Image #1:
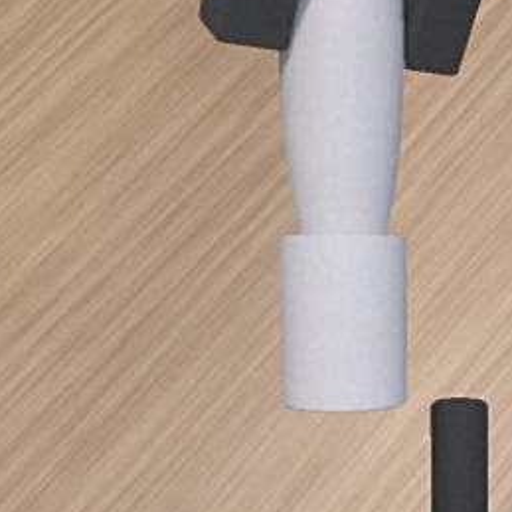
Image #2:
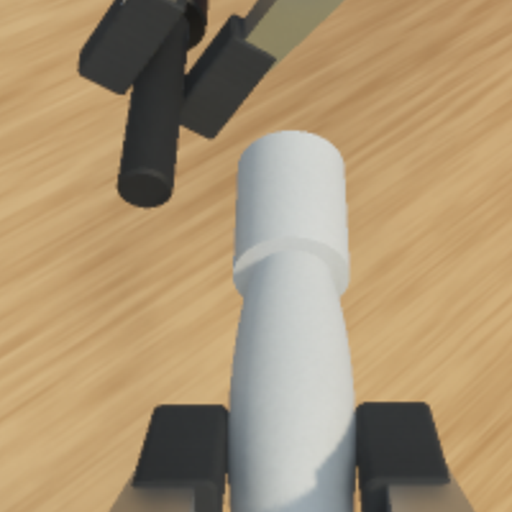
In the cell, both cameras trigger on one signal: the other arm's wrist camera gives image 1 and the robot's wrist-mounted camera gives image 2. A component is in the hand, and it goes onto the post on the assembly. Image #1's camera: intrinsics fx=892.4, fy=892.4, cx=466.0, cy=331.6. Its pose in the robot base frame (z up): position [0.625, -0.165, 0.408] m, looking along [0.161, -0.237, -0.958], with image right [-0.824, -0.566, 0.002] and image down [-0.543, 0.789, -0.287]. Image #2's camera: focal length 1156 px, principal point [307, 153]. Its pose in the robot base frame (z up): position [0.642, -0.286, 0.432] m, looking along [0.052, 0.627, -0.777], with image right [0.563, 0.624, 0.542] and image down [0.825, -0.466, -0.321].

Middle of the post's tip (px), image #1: [459, 401]
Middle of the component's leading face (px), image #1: [345, 403]
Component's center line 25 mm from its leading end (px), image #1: [343, 215]
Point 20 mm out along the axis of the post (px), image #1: [459, 272]
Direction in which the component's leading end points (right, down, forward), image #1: [0.00, 1.00, 0.08]
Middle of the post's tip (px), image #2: [144, 191]
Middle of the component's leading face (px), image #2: [291, 169]
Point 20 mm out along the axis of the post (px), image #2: [132, 286]
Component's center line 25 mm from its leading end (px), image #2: [291, 292]
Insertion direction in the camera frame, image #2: [-0.01, -0.68, 0.73]
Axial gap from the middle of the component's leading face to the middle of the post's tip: 2.8 mm
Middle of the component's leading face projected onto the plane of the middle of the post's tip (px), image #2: [291, 156]
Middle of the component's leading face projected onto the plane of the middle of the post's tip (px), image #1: [345, 423]

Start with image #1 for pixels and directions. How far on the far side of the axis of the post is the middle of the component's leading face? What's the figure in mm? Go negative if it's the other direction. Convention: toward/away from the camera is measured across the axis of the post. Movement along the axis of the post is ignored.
-18.5

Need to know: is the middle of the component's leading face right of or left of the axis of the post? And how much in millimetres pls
Left, 16.4 mm

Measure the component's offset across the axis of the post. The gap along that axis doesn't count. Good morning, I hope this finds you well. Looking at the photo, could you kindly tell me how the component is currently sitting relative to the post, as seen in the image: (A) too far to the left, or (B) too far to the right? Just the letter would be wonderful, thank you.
A

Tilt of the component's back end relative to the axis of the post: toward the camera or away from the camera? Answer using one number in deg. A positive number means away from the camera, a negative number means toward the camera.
0
